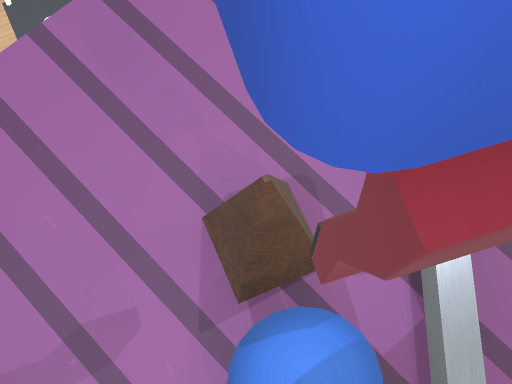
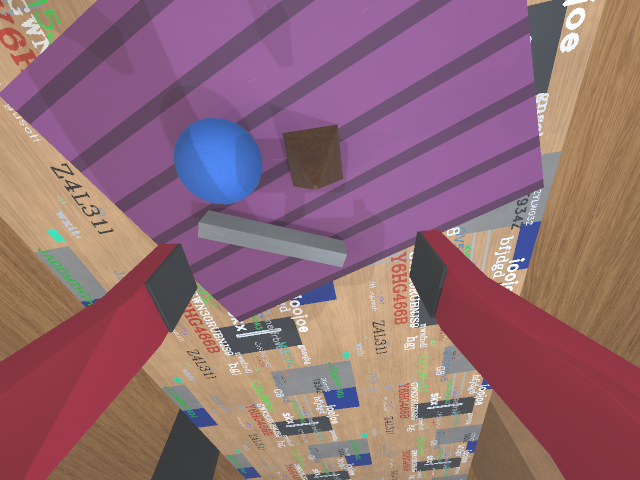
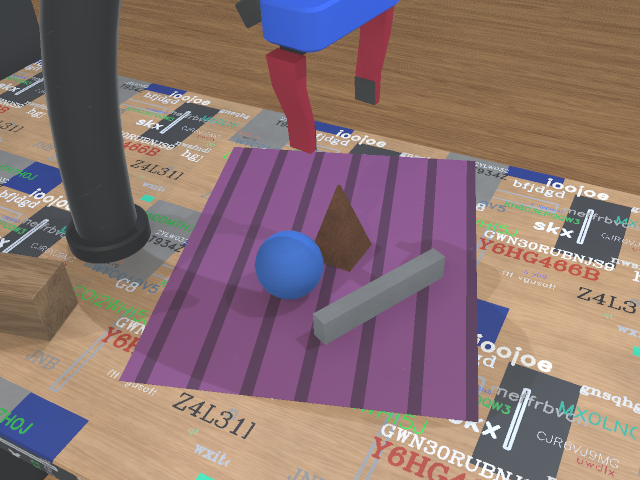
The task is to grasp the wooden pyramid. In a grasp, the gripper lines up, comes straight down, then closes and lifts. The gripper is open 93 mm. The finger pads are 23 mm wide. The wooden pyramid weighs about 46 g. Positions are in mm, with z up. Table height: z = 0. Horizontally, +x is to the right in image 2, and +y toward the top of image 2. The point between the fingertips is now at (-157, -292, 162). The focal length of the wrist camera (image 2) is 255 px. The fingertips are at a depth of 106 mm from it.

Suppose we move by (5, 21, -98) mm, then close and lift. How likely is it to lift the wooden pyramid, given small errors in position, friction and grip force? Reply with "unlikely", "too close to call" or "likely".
likely

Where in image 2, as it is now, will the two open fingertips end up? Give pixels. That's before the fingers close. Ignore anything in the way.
(245, 159) and (377, 152)

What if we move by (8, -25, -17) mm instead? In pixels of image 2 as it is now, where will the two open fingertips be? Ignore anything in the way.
(231, 285) and (408, 276)

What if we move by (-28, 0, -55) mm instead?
(179, 211) and (334, 203)

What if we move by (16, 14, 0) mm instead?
(221, 237) and (458, 225)

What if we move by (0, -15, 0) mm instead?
(199, 293) and (406, 282)

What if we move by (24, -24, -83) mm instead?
(276, 224) and (400, 218)

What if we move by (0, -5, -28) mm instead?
(214, 242) and (392, 232)

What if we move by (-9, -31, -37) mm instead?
(214, 272) and (368, 264)

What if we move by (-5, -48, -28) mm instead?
(220, 302) and (373, 294)
